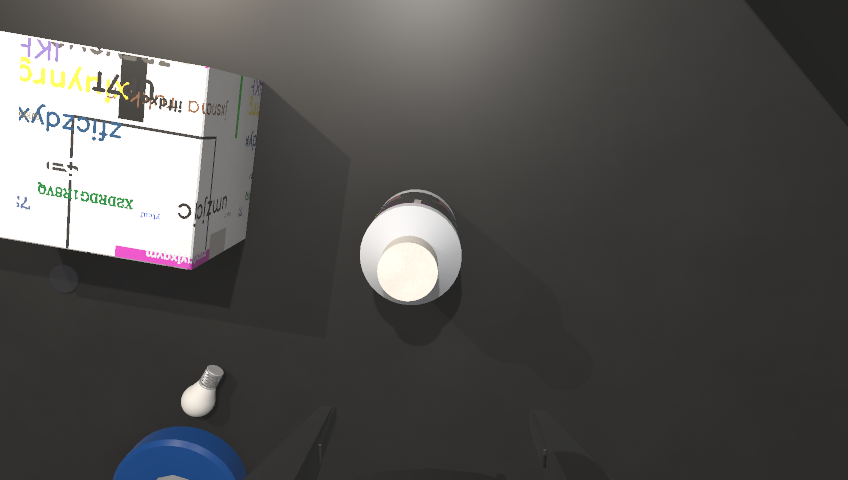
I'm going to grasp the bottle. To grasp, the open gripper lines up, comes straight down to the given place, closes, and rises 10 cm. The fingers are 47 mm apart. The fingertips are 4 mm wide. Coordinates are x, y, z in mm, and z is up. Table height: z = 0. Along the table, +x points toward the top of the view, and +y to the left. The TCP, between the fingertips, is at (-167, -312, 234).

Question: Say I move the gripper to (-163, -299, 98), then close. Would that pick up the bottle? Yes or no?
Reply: Yes

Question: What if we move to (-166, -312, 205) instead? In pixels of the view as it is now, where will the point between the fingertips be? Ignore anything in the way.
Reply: (433, 362)

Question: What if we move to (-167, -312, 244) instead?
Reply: (432, 435)

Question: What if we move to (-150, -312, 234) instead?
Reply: (432, 346)

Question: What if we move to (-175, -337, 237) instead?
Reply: (536, 452)
